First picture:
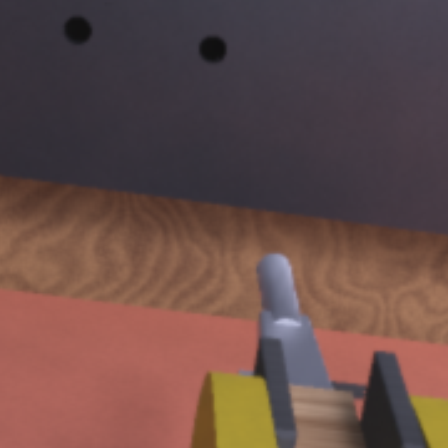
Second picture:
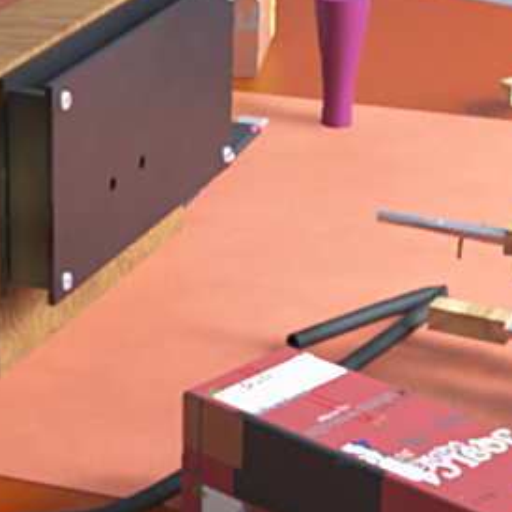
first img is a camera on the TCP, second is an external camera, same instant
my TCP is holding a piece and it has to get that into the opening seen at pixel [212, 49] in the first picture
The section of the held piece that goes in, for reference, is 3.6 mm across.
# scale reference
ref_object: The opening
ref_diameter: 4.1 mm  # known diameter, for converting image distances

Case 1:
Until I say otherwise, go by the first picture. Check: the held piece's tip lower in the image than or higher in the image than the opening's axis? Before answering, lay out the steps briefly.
Tip at (273, 269), opening at (212, 49)
Gap along the axis ≈ 69.4 mm
Pushed straight in, it lands at (245, 104)
Its miss has a component of 54.7 px down in the image
Scale that way ≈ 6.8 px/mm
Offset = 54.7 / 6.8 = 8.0 mm
So: Lower
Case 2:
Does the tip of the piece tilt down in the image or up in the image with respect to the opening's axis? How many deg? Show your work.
Tip at (273, 269)
30 mm back along its center line: (295, 392)
If it were straight, that would be at (293, 387)
The difference has a component of 5.7 px down in the image
At about 10.29 px/mm, that's 5.7 / 10.29 = 0.6 mm
Its back end leans asin(0.6 / 30) = 1° that way, so its tip points up in the image
So: Up, 1 degree
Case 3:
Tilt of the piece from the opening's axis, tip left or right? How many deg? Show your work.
Tip at (273, 269)
30 mm back along its center line: (295, 392)
If it were straight, that would be at (293, 387)
The difference has a component of 2.1 px right
At about 11.31 px/mm, that's 2.1 / 11.31 = 0.2 mm
Its back end leans asin(0.2 / 30) = 0° that way
So: 0 degrees
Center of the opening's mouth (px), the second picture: (142, 162)
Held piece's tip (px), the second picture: (378, 215)
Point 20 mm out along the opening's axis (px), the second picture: (206, 172)
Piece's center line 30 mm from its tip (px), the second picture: (484, 233)
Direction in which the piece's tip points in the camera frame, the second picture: [-0.87, -0.20, 0.45]
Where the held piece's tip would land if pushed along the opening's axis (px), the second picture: (150, 179)
